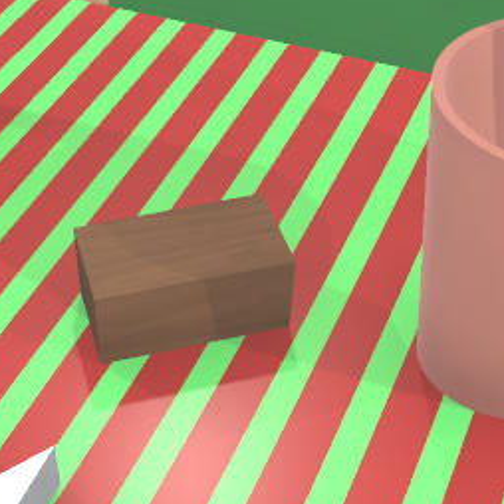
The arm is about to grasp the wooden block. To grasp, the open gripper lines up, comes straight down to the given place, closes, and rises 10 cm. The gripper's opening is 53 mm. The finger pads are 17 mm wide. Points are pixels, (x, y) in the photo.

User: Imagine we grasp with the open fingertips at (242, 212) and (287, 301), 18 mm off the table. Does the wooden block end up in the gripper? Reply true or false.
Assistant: true
